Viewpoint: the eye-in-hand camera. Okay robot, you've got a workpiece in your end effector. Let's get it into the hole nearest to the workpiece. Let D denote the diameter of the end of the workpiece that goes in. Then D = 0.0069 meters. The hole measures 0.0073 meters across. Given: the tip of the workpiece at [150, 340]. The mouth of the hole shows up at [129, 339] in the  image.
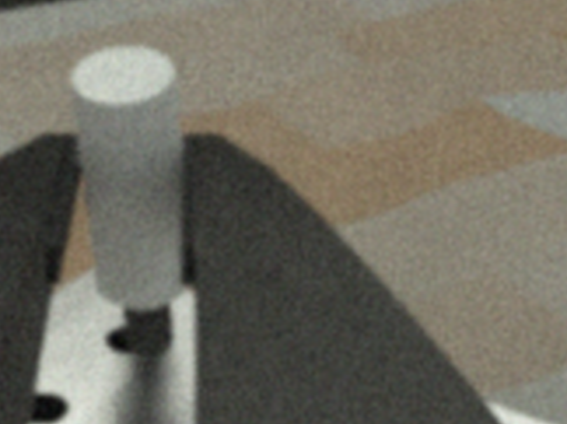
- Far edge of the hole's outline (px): [129, 325]
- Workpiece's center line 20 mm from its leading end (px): [139, 236]
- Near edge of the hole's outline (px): [129, 354]
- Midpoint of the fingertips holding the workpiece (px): [132, 150]
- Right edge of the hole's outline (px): [154, 339]
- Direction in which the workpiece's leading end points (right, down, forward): [0.05, 0.83, 0.55]
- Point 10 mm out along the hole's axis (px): [128, 282]
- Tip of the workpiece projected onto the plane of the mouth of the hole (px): [150, 346]
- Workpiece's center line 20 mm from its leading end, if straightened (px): [149, 221]
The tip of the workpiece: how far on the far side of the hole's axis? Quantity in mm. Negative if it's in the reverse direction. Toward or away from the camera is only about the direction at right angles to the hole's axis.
-1.8
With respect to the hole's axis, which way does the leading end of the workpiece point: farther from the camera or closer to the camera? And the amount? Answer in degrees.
9.2 degrees farther
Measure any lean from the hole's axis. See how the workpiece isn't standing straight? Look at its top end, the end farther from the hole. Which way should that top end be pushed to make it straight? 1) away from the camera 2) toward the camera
1
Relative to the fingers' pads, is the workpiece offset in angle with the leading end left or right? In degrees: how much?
3.1 degrees right
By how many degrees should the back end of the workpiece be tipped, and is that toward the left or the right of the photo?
3.9°, toward the right.
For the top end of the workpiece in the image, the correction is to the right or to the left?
right
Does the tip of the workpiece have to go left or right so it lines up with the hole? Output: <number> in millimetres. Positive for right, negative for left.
-3.0
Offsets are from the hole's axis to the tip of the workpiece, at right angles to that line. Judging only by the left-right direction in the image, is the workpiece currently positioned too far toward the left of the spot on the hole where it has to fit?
No
